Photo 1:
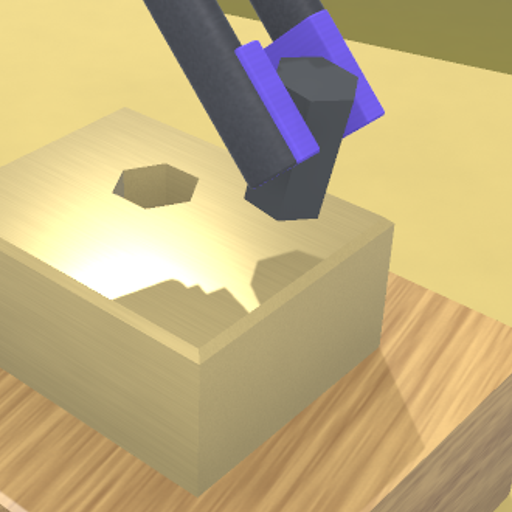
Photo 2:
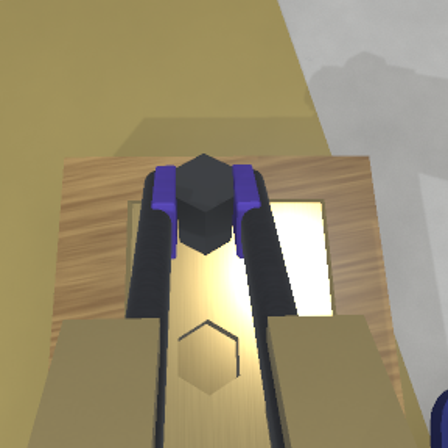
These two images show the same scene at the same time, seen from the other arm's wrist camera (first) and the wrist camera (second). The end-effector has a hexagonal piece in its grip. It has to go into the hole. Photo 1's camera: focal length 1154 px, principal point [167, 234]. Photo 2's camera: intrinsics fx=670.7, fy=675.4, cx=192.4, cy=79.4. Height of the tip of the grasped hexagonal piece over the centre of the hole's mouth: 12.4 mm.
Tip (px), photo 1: [283, 196]
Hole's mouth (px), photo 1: [156, 185]
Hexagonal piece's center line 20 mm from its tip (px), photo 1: [304, 123]
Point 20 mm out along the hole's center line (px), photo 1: [155, 114]
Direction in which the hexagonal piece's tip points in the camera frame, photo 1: [-0.16, 0.77, 0.62]
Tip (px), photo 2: [204, 227]
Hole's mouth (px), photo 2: [208, 356]
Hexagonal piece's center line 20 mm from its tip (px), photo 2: [204, 199]
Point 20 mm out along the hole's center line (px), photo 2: [211, 351]
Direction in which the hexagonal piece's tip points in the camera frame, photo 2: [0.02, 0.60, 0.80]
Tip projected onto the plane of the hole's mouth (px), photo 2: [203, 236]
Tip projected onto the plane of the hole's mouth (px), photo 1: [281, 241]

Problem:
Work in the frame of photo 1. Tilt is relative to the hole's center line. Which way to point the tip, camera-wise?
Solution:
Toward the camera.

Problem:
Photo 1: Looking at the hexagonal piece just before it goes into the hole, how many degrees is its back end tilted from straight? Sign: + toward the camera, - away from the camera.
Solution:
+5°

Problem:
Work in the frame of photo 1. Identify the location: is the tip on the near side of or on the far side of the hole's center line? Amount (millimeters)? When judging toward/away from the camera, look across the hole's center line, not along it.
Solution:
24.2 mm to the near side

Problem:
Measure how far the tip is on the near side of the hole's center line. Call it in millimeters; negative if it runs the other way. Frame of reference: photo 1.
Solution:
+24.2

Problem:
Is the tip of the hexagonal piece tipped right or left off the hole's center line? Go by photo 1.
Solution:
Left
